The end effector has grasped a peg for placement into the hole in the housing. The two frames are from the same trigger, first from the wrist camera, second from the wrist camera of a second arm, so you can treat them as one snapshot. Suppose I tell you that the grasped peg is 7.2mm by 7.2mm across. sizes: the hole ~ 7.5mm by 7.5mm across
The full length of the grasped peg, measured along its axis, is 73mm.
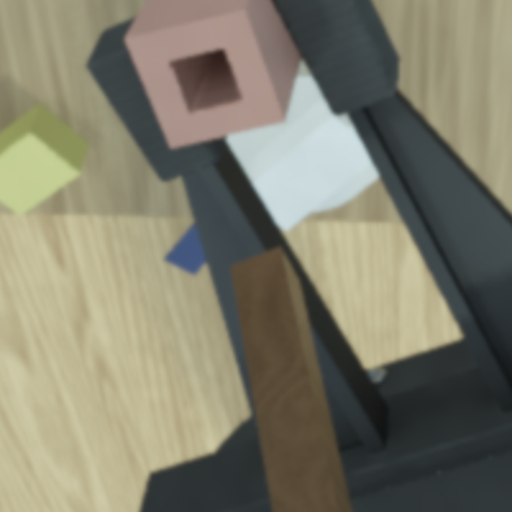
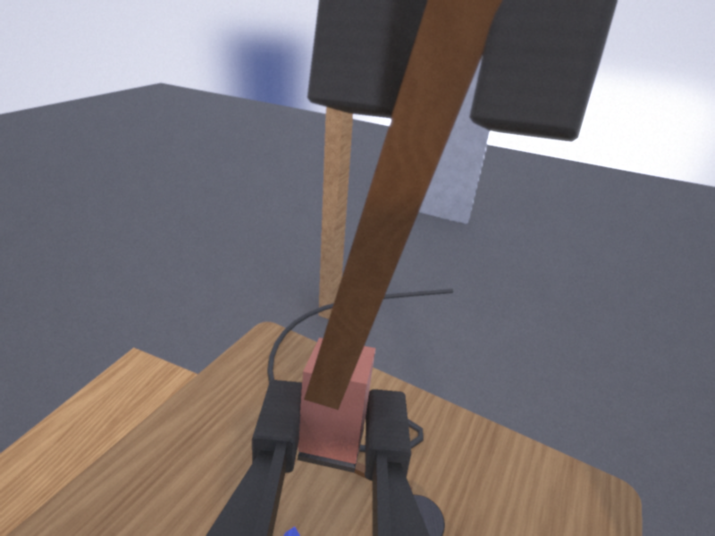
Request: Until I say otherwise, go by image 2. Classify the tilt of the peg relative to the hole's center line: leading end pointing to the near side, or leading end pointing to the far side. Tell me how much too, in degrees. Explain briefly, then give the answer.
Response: If it were straight, the peg would be seen about 51° from end-on
It's seen about 36° from end-on
Its back end leans 51 - 36 = 15° to the near side, so its leading end points to the far side
=> Far side, 15°

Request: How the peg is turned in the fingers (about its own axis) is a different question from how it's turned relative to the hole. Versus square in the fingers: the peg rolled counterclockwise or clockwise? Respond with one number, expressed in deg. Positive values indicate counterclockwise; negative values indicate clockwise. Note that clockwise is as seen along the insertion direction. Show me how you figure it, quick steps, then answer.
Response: Across its leading end, its midline runs from [308, 385] to [341, 395]
Square in the fingers, that would run from [311, 380] to [339, 400]
So it's rolled about 22° counterclockwise
=> 22

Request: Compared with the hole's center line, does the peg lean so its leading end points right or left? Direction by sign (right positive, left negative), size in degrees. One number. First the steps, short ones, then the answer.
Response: Leading end at [325, 390]
50 mm back along its center line: [401, 173]
If it were straight, that would be at [348, 138]
The difference has a component of 53.9 px right
At about 6.81 px/mm, that's 53.9 / 6.81 = 7.9 mm
Its back end leans asin(7.9 / 50) = 9° that way, so its leading end points left
=> -9

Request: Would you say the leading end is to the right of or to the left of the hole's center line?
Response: Left

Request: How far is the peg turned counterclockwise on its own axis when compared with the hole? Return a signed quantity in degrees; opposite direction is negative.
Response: 3

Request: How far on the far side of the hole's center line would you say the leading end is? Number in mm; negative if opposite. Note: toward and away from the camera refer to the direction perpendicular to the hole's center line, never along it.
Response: -24.5

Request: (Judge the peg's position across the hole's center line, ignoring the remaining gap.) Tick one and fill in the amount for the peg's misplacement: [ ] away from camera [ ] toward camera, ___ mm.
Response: Toward camera, 24.5 mm

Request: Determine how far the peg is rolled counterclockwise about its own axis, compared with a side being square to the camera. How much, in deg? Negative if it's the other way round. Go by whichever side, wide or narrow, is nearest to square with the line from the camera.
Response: 3
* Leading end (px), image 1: [265, 273]
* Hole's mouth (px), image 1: [206, 81]
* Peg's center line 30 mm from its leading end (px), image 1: [300, 446]
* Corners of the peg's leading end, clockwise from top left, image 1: [229, 265], [280, 246], [299, 281], [250, 300]
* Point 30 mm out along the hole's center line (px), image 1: [160, 198]
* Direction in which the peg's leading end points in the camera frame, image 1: [-0.23, -0.68, 0.70]
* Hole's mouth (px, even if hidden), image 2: [341, 359]
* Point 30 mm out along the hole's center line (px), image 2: [352, 254]
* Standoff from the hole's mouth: 9.4 mm
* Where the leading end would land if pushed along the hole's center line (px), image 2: [321, 425]
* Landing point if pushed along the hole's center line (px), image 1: [273, 236]

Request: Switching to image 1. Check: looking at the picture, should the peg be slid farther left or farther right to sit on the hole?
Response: Farther left

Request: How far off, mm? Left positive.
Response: -14.4 mm

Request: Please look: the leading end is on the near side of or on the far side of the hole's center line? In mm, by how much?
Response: Far side, 20.0 mm

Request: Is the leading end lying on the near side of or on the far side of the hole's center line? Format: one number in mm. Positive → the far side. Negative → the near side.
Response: 20.0
